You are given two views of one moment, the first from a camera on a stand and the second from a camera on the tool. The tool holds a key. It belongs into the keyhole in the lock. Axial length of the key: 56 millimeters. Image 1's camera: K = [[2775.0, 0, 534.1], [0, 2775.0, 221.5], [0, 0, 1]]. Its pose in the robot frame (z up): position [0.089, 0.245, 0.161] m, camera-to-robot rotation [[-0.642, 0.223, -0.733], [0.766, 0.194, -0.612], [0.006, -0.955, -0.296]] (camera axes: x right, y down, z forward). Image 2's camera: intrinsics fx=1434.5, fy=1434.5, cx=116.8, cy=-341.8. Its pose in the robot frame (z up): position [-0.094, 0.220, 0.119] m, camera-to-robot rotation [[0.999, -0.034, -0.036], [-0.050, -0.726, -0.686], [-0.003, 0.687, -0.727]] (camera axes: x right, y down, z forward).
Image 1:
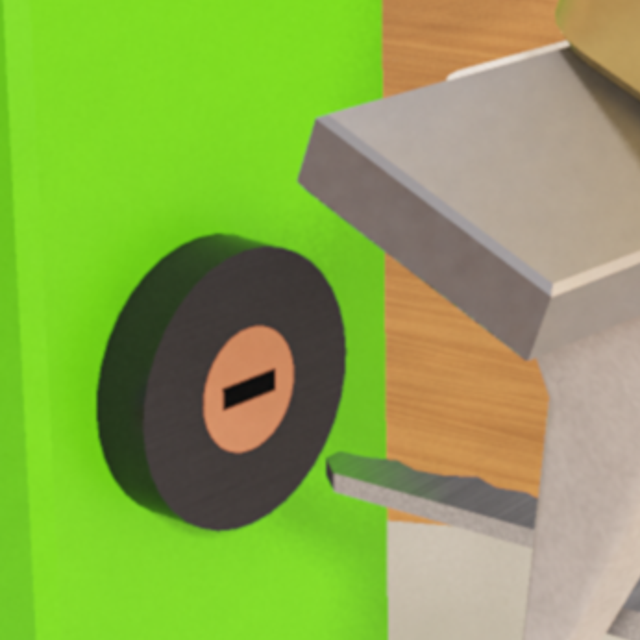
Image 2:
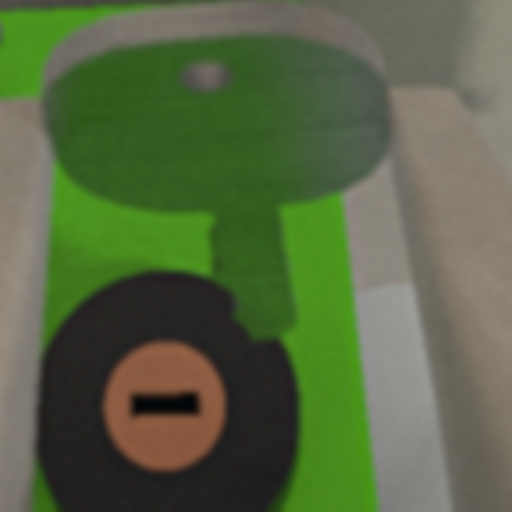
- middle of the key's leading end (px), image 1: (332, 463)
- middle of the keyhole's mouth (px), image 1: (249, 389)
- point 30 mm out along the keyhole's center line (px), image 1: (475, 458)
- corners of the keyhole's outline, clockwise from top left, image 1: (221, 388), (275, 367), (275, 390), (222, 411)
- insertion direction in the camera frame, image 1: [-0.79, -0.19, 0.59]
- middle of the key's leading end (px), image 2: (262, 330)
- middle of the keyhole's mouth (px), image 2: (164, 404)
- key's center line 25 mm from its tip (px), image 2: (238, 214)
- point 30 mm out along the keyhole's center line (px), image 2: (146, 289)
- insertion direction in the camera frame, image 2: [0.08, 0.72, 0.68]
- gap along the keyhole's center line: 21.5 mm
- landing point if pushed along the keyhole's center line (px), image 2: (265, 409)
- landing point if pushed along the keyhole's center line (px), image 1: (171, 412)
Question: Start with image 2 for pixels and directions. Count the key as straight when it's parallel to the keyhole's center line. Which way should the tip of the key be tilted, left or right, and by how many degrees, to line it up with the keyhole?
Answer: Left, 4 degrees
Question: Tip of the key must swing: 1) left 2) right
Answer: 1
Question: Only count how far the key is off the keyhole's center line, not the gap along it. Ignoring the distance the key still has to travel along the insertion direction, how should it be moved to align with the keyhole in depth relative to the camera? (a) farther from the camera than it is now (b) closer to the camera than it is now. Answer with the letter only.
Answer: a
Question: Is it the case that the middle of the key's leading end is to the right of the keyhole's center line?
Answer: yes
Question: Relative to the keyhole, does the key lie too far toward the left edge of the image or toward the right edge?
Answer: It lies too far toward the right edge.
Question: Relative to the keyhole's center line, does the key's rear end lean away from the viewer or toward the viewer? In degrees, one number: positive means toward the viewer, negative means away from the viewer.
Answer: -1
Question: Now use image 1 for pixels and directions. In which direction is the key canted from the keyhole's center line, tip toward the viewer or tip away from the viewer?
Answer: toward
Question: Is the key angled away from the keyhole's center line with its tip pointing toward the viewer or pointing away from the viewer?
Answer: toward
